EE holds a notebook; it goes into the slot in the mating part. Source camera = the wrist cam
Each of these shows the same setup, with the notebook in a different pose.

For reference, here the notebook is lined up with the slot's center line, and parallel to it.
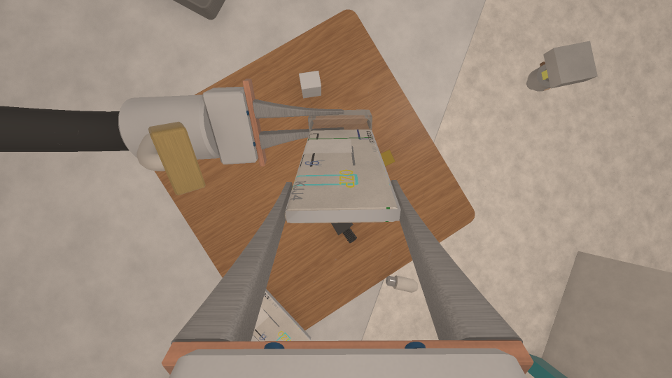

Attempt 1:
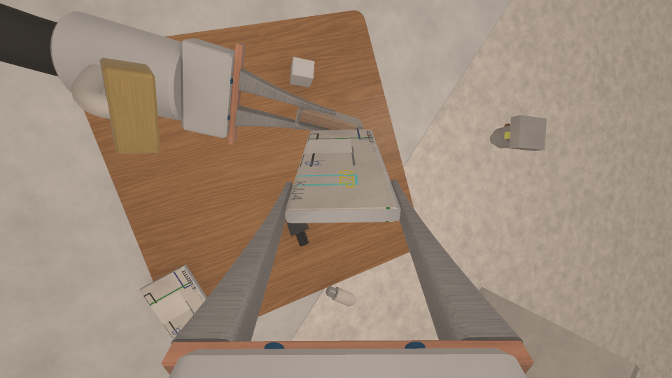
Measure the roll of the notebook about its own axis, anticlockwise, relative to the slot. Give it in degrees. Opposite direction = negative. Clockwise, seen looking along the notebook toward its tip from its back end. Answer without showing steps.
18

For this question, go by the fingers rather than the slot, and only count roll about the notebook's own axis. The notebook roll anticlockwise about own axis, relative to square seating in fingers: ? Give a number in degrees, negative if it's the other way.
0

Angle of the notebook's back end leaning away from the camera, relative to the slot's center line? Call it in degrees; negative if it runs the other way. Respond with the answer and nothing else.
-1

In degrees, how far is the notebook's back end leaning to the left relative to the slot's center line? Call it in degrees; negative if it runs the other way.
3

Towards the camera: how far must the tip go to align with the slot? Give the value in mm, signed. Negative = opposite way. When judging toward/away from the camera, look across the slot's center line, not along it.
5
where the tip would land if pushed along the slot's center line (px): [339, 130]

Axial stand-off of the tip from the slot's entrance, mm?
Hard to tell at this size: probably 0 to 24 mm. A closer look would settle it.

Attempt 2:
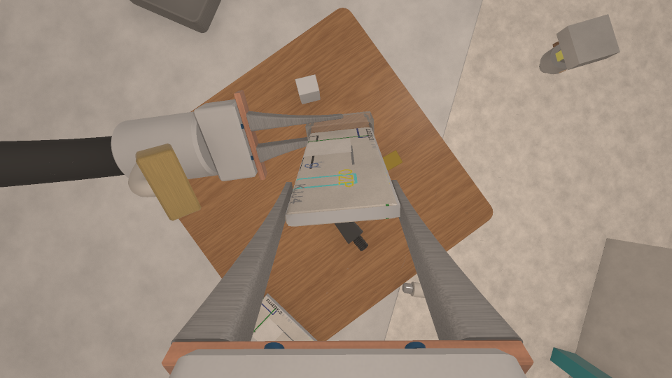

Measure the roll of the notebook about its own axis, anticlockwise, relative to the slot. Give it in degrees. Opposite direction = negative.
0

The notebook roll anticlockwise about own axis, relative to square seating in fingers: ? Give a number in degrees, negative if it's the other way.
5

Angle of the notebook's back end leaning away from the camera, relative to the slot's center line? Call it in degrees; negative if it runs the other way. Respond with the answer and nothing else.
0

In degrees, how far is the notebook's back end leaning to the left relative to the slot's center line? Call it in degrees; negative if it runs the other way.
0

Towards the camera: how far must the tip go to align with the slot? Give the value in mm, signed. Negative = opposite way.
0
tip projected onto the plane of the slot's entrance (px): [340, 131]

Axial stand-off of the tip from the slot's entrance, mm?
Hard to tell at this size: probably 0 to 21 mm. A closer look would settle it.

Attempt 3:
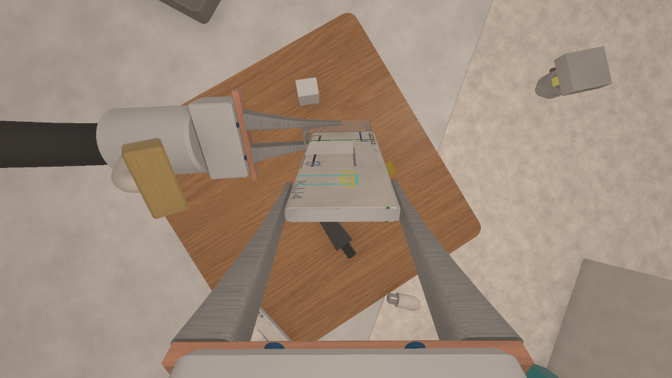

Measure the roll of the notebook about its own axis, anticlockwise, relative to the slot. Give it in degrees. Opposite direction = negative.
0

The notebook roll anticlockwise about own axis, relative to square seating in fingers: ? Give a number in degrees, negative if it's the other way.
0

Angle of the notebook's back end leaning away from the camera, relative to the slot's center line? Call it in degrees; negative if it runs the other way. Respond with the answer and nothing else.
-1

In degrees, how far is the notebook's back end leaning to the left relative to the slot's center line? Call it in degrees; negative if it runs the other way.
1

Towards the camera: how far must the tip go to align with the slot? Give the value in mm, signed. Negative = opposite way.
-3
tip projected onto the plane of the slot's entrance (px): [342, 135]

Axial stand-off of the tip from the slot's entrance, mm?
Hard to tell at this size: probably 0 to 14 mm. A closer look would settle it.

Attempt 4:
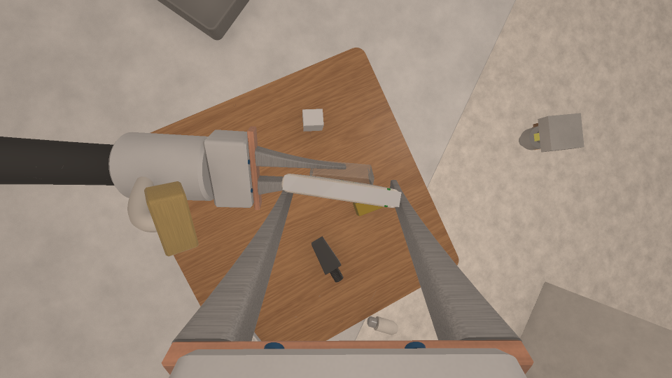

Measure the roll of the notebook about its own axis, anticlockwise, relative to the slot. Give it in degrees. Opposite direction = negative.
-3

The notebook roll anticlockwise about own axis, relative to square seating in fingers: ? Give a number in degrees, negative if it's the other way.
-10

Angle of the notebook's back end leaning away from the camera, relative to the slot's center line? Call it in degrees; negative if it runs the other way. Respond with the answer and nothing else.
-29

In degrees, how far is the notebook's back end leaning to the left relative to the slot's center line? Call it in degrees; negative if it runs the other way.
0

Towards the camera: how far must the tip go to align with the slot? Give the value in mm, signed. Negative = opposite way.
-3
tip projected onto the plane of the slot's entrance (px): [341, 180]
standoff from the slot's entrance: 9 mm
